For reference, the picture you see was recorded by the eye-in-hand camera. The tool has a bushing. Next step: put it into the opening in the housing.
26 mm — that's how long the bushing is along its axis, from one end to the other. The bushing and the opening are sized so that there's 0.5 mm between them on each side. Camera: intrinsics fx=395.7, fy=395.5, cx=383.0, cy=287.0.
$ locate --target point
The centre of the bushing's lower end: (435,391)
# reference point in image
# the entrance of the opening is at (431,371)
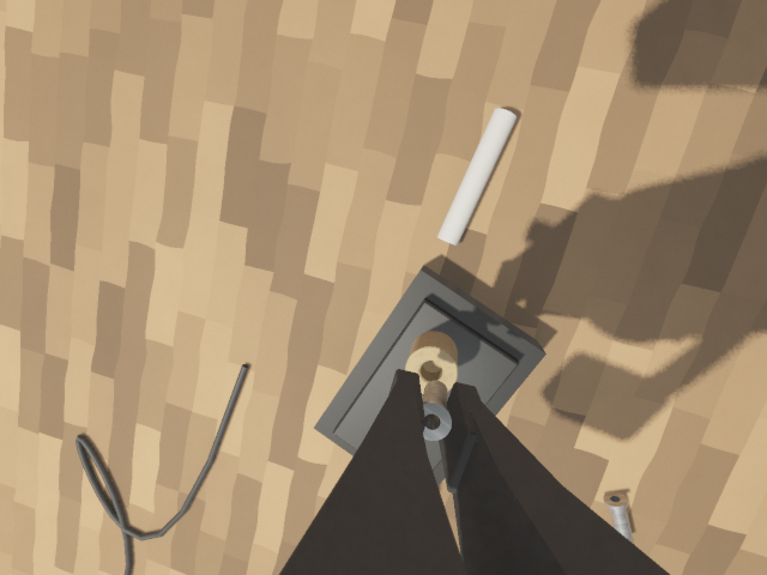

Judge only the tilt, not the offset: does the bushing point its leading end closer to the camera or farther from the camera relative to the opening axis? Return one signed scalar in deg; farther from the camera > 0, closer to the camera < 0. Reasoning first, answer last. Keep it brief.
Leading end at (435,391)
20 mm back along its center line: (433,413)
If it were straight, that would be at (432,419)
The difference has a component of 5.5 px closer to the camera
At about 2.97 px/mm, that's 5.5 / 2.97 = 1.9 mm
Its tail end leans asin(1.9 / 20) = 5° that way, so its leading end points farther from the camera
Final answer: 5
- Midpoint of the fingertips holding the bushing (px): (428,403)
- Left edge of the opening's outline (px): (420,370)
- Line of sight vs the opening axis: 22°
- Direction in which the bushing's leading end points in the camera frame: [0.17, -0.08, 0.98]
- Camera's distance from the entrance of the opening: 17.1 cm
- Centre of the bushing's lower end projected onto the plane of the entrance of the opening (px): (438,368)
